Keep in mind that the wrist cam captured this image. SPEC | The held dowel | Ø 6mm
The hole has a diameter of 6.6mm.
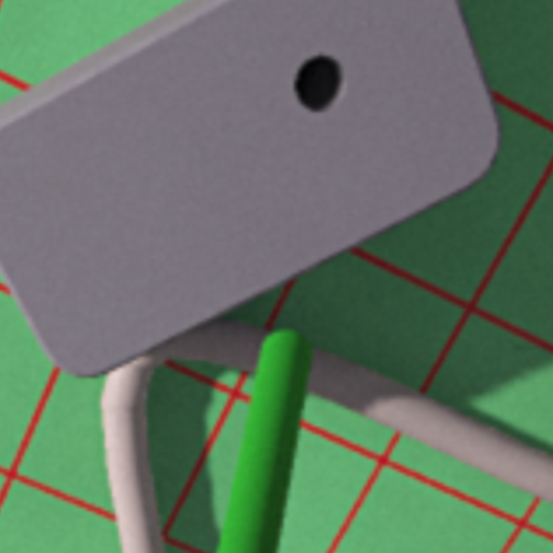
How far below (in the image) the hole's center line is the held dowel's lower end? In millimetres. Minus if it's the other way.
25.9

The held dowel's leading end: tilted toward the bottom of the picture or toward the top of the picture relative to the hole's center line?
Up

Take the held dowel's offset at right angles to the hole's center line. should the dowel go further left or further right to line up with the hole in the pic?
further right

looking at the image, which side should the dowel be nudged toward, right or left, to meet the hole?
right

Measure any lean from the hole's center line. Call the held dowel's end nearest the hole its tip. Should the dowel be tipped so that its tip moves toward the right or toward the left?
Its tip should move toward the left.

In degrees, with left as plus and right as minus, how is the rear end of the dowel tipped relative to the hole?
+12°
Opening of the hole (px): (320, 83)
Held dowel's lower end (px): (287, 352)
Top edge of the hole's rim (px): (321, 54)
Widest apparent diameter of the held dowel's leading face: 52 px
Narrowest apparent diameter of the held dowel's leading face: 42 px
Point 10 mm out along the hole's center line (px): (332, 91)

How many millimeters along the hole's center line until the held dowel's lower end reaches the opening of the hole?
Unclear when looking along the axis: about 19 to 38 mm. A look from the side would settle it.
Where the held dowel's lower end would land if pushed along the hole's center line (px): (261, 293)
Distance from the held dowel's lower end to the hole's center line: 26.6 mm
